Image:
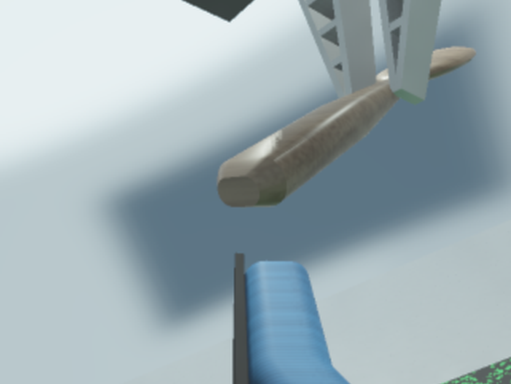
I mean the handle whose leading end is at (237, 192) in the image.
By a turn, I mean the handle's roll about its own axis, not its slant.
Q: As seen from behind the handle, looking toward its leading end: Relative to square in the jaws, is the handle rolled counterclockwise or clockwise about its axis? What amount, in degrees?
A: Counterclockwise, 16°

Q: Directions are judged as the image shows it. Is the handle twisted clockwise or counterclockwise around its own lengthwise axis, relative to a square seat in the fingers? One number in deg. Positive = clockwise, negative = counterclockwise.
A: 16

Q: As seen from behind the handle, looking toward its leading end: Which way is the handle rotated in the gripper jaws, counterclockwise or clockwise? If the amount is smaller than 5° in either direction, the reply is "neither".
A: Counterclockwise
